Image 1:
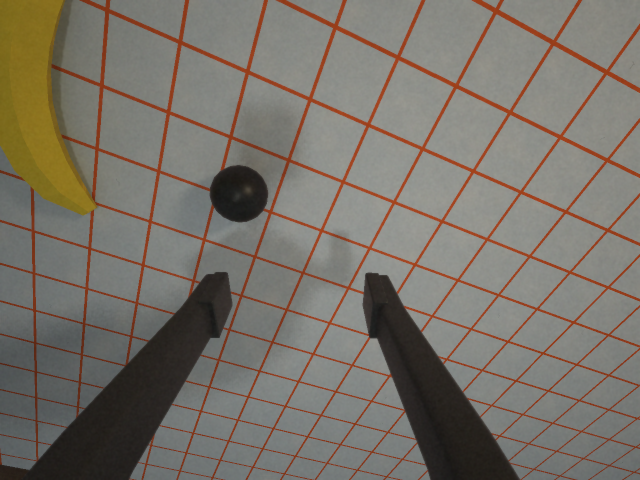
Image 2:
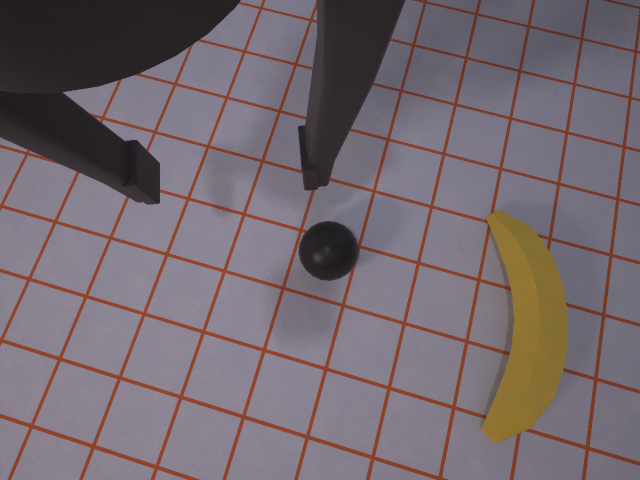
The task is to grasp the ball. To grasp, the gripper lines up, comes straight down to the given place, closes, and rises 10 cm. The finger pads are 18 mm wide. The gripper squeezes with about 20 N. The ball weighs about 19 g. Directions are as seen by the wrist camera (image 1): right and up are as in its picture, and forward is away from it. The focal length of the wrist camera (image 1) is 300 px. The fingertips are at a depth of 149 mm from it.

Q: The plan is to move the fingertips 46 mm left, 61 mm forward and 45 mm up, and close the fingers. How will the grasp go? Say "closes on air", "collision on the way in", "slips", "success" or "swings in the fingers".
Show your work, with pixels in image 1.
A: Open fingertips: (190, 210) and (284, 211)
Their height above the table: 23 mm
Way in: clear.
The fingers overlap it by 16 mm from their tips.
Width at the pads: 36 mm
Once gripped, the pads press on it about 15° from head-on.
Weight: about 19 g
Center of mass: (239, 194), 10 mm horizontally from the middle of where it's gripped
The pads can hold that.
Answer: success

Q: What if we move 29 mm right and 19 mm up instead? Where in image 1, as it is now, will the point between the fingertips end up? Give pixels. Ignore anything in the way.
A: (355, 251)

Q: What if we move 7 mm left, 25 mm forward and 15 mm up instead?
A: (289, 256)

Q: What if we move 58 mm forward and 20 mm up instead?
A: (303, 246)

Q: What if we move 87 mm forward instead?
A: (305, 270)
